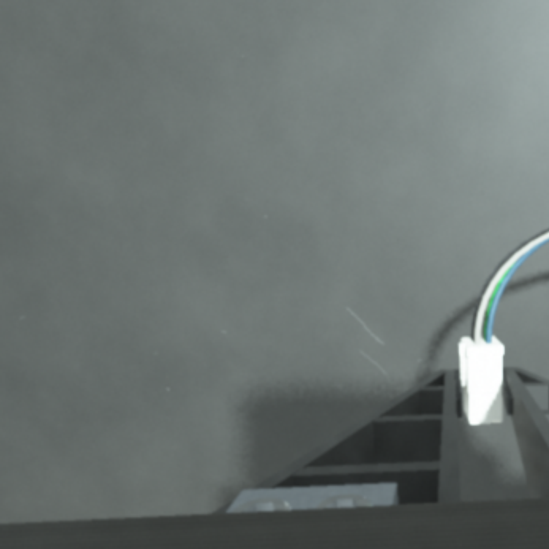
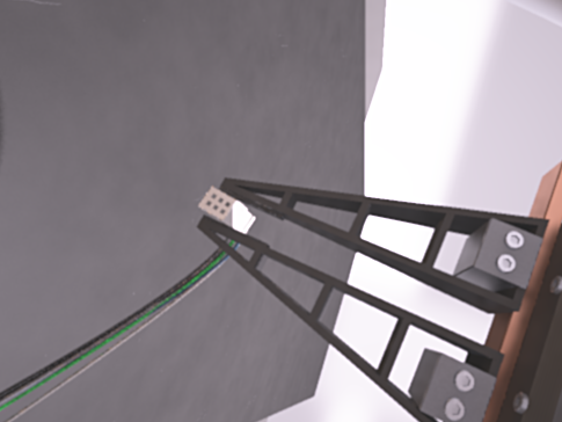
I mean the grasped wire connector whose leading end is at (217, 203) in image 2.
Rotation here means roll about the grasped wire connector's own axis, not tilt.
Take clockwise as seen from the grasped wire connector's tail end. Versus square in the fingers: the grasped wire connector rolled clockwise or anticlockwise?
anticlockwise

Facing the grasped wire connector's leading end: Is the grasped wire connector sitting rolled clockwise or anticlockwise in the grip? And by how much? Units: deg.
6 degrees clockwise
